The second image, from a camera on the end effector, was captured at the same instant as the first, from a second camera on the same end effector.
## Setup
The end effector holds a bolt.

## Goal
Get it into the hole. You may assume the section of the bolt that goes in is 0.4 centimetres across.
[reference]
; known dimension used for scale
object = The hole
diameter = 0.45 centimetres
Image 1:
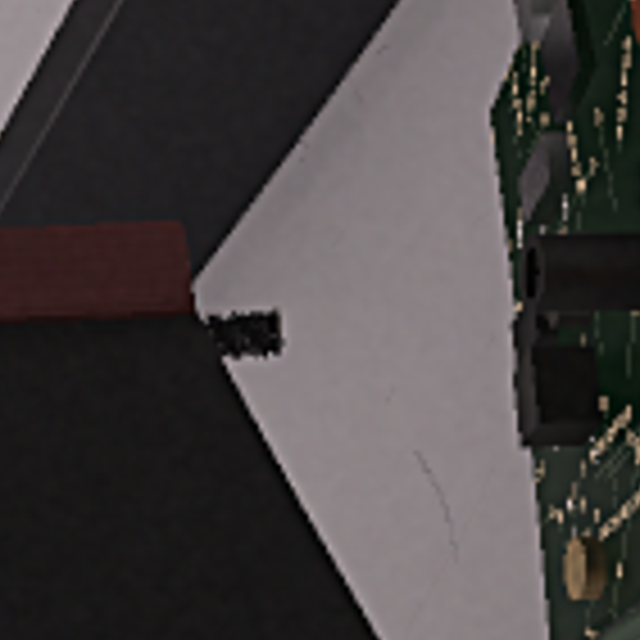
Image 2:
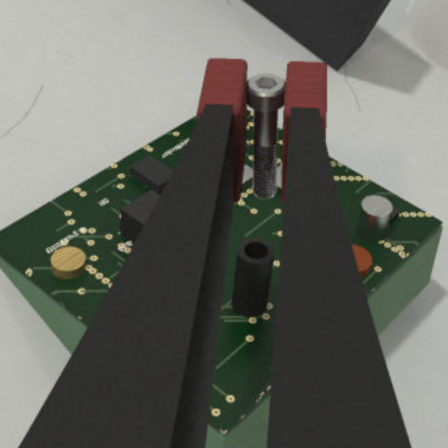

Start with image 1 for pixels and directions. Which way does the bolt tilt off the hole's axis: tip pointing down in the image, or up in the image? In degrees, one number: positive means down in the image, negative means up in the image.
-5
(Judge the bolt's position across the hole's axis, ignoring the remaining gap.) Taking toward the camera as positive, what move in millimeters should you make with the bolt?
-9 mm
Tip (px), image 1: (279, 333)
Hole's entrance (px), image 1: (531, 273)
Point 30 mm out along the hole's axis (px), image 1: (180, 271)
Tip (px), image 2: (264, 191)
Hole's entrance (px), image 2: (256, 250)
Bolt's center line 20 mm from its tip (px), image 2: (266, 90)
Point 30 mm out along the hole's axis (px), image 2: (272, 119)
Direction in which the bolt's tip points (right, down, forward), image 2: [-0.04, 0.87, 0.49]
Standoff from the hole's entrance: 23 mm
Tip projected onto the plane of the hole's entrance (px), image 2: (251, 292)
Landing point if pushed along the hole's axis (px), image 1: (563, 330)
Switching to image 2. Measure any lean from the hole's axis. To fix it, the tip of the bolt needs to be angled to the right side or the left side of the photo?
It needs to be angled to the left side.
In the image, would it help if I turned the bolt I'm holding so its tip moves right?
No
